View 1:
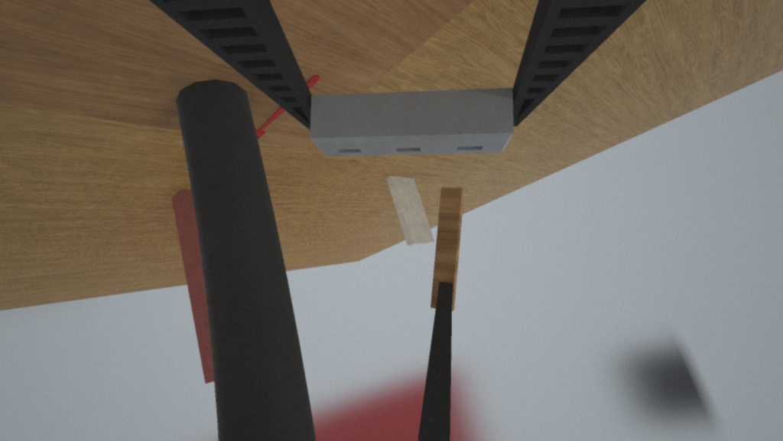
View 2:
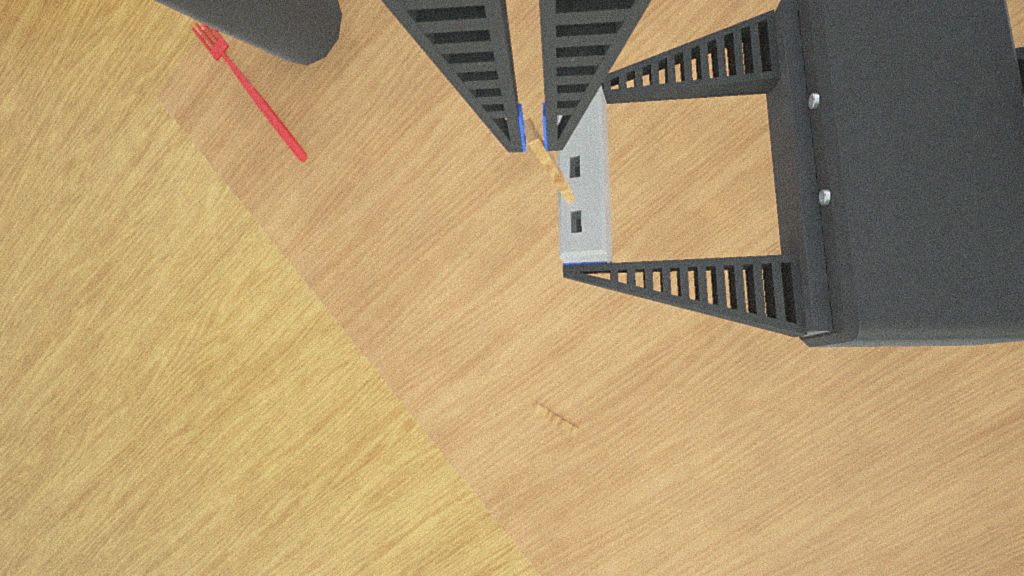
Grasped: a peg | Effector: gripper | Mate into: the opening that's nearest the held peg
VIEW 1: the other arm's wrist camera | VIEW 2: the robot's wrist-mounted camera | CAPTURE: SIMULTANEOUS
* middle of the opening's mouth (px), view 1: (469, 148)
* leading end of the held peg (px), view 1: (452, 188)
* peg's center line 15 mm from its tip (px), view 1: (448, 233)
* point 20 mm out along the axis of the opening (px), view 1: (470, 207)
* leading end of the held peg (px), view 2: (568, 193)
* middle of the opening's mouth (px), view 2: (576, 221)
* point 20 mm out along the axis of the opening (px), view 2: (563, 203)
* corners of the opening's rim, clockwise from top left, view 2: (570, 211), (581, 209), (581, 232), (571, 233)
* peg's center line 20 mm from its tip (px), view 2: (550, 165)
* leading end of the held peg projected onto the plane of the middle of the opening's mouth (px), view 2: (576, 205)
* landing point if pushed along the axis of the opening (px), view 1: (452, 148)

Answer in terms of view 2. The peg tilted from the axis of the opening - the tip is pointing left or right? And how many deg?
right, 2°

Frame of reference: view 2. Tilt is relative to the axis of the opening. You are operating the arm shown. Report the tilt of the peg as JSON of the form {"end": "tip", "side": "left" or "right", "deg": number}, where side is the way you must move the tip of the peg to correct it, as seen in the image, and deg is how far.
{"end": "tip", "side": "left", "deg": 2}

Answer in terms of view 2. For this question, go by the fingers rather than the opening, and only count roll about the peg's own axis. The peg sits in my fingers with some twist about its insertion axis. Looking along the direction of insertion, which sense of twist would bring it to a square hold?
Clockwise

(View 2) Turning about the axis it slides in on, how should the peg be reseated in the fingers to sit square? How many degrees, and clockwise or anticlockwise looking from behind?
19 degrees clockwise

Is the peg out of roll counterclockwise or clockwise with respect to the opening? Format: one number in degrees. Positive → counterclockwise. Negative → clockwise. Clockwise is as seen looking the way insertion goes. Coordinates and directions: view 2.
20

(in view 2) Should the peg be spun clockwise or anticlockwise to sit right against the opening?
clockwise

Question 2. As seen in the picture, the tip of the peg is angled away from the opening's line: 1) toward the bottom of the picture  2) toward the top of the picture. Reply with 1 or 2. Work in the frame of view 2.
1

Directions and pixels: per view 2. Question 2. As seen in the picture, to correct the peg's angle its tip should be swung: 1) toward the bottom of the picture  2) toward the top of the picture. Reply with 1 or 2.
2

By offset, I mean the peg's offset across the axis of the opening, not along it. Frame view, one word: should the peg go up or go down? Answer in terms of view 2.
down

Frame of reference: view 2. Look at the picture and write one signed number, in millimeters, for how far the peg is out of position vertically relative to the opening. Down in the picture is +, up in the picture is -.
-5.8 mm
